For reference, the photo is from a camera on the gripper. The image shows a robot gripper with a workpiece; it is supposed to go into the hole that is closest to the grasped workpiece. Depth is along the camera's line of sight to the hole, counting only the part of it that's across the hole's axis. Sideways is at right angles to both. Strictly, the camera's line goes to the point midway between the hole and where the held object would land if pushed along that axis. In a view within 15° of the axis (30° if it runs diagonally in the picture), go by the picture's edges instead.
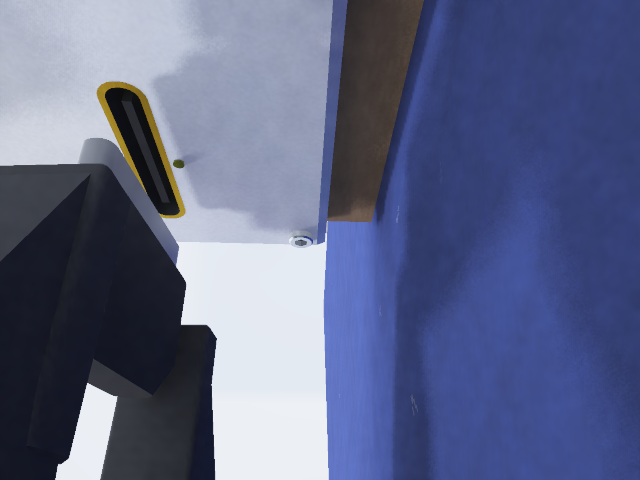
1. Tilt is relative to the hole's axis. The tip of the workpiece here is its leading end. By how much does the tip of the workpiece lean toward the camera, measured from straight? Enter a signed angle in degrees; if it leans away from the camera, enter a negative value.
1.9°

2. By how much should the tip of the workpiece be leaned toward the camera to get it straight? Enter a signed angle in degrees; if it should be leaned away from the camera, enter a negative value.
-1.9°

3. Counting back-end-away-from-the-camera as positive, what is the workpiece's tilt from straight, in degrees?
1.9 degrees

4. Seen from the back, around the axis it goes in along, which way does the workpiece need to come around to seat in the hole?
Clockwise

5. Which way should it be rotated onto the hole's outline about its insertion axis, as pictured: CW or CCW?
CW

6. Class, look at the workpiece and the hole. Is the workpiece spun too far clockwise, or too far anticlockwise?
anticlockwise
